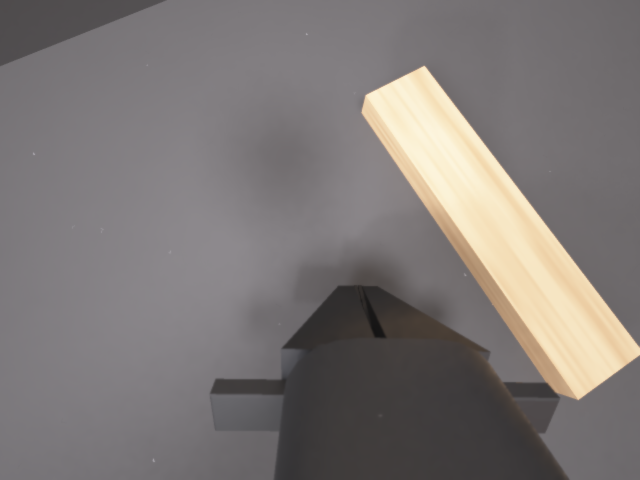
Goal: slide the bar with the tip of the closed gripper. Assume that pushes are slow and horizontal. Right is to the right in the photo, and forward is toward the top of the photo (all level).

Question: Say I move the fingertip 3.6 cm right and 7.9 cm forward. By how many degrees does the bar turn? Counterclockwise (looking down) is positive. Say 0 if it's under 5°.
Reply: -16

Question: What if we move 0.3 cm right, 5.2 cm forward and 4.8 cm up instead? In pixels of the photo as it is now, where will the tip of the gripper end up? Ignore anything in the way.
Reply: (382, 128)

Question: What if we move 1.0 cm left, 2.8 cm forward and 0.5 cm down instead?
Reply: (333, 233)
